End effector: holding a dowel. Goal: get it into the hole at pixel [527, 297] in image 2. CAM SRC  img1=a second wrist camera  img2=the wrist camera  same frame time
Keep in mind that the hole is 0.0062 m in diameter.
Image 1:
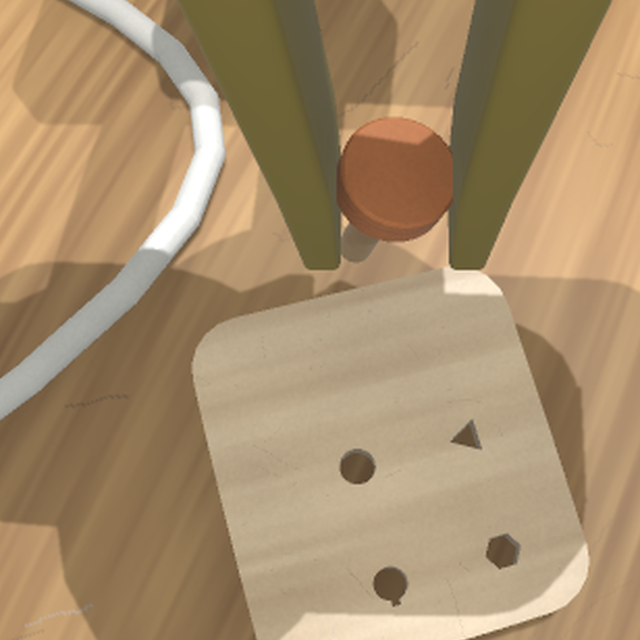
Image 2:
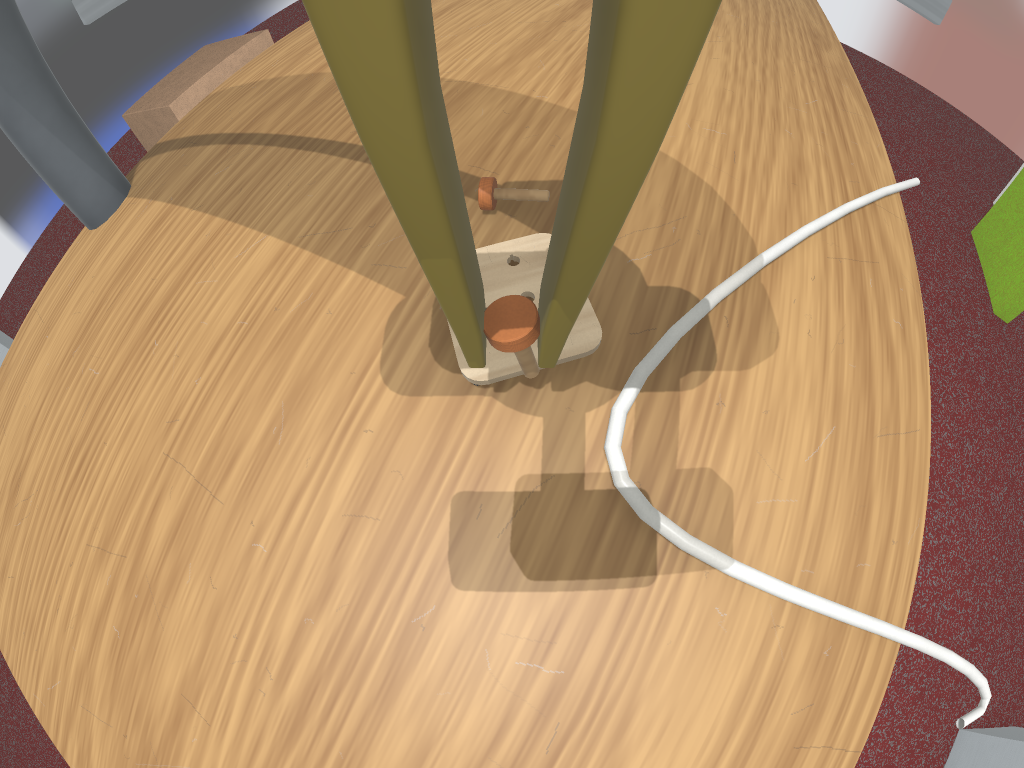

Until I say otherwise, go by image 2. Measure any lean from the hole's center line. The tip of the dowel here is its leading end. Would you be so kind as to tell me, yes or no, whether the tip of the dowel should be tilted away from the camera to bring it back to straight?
Yes
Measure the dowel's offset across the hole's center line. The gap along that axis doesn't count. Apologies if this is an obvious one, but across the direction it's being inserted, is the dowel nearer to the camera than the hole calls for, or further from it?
nearer
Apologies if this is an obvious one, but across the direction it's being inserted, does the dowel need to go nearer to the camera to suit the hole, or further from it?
further
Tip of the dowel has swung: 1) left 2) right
2
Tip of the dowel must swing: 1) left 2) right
1
